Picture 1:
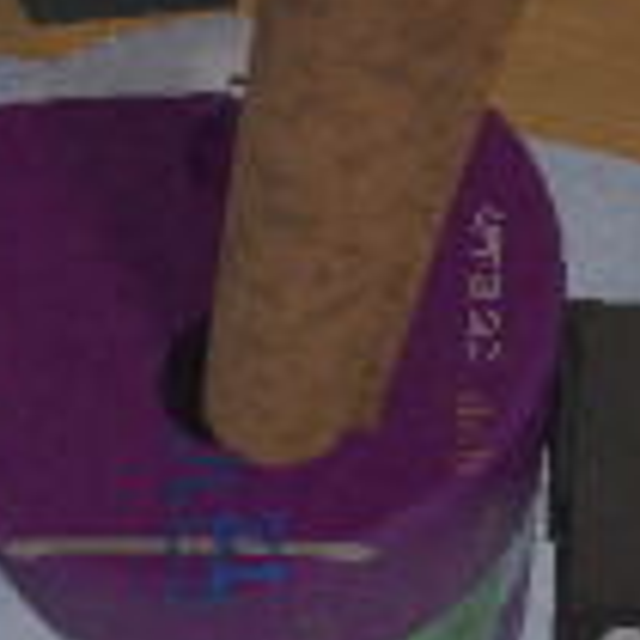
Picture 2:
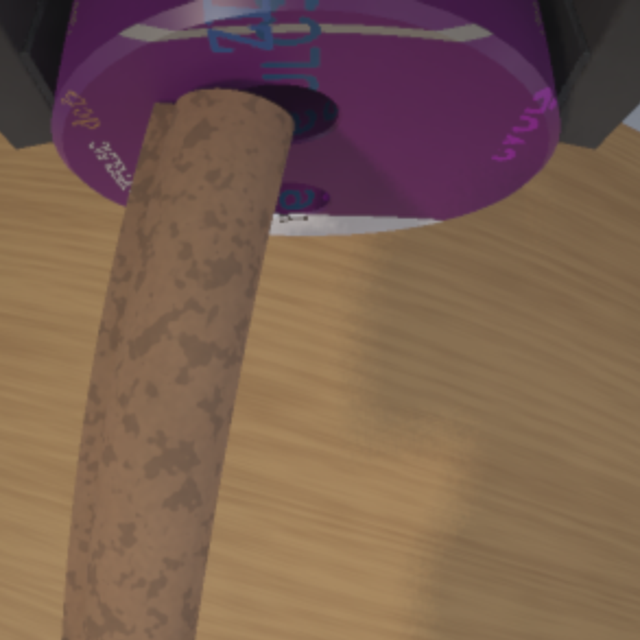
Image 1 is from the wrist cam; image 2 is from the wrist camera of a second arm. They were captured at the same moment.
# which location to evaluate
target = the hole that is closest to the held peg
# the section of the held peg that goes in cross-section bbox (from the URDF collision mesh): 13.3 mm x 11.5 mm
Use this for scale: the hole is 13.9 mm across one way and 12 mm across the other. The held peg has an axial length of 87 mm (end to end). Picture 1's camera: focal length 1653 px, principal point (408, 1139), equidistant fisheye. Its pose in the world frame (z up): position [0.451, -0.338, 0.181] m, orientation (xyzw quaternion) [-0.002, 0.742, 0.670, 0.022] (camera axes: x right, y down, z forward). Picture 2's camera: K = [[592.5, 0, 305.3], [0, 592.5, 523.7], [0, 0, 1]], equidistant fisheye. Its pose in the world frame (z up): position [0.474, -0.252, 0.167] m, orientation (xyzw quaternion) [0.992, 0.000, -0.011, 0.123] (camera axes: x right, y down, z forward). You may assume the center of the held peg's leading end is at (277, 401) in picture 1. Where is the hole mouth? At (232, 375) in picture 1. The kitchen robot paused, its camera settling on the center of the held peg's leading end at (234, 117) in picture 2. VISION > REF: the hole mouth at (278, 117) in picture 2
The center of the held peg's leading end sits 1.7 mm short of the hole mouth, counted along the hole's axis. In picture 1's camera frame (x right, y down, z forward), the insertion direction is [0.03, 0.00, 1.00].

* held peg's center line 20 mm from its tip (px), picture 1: (306, 264)
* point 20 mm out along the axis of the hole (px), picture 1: (195, 251)
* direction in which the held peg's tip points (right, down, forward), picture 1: [-0.17, 0.05, 0.98]
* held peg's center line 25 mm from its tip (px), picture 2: (177, 367)
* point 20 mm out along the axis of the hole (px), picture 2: (275, 301)
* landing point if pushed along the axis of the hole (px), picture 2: (235, 103)
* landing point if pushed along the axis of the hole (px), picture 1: (279, 410)
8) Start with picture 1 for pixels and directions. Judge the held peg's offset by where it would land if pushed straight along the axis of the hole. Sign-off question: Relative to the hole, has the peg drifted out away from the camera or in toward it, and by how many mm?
In toward the camera, 4.1 mm
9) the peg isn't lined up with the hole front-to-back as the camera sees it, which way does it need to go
back, away from the camera
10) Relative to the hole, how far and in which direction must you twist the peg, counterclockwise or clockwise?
Twist it 3° counterclockwise.
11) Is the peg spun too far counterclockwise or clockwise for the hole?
Clockwise
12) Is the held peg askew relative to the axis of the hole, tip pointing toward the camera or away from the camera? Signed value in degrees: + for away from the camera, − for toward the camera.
0
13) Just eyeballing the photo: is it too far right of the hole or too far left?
It's too far right.
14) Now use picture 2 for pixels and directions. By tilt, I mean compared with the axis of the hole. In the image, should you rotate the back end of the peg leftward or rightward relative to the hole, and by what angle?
Rightward, 11°
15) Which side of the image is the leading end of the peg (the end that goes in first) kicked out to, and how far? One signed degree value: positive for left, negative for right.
-11°
